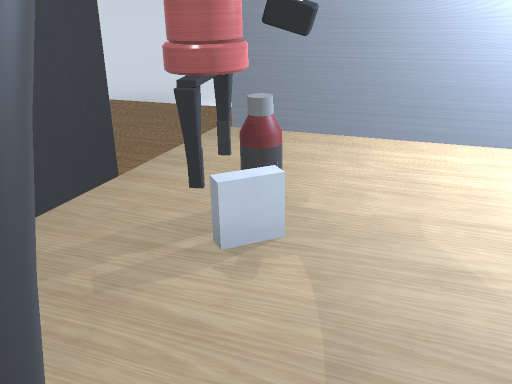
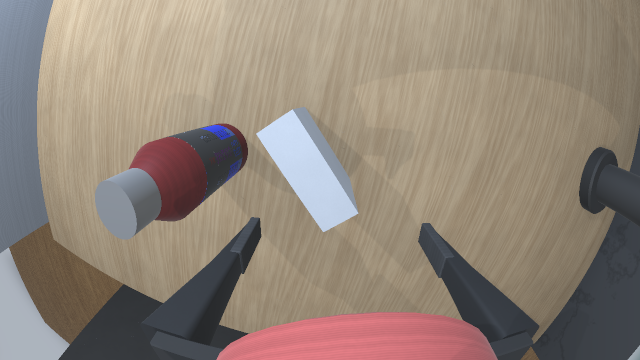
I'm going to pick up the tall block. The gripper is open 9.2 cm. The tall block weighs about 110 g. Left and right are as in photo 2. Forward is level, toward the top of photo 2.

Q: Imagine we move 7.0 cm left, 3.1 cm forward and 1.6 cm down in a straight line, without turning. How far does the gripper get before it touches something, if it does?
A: About 3.0 cm
